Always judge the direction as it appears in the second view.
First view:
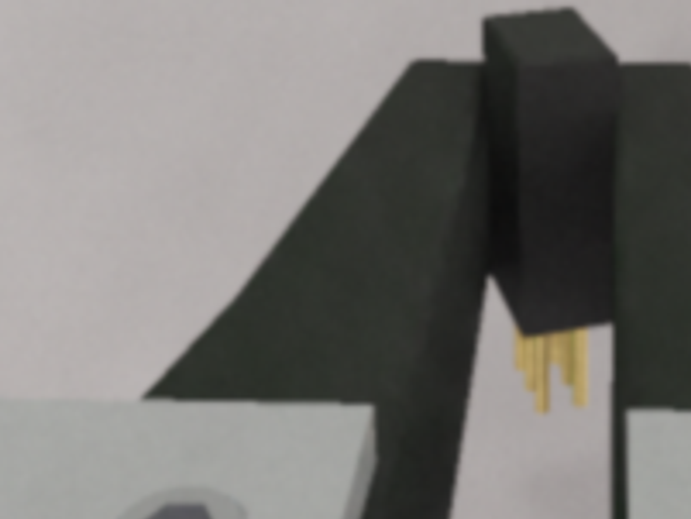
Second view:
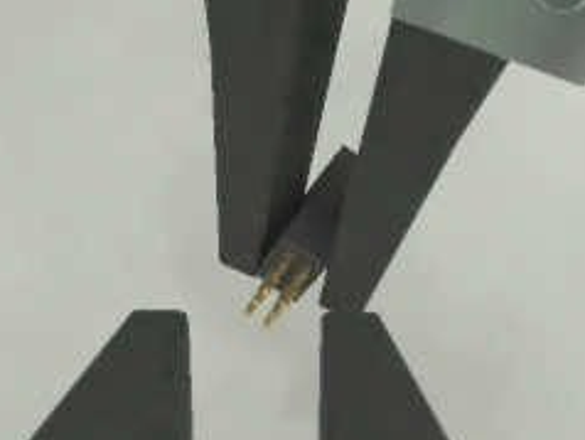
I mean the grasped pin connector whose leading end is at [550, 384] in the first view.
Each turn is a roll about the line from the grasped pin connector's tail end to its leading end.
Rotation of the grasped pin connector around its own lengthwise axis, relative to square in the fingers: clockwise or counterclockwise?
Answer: clockwise
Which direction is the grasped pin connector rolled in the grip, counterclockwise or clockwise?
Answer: clockwise
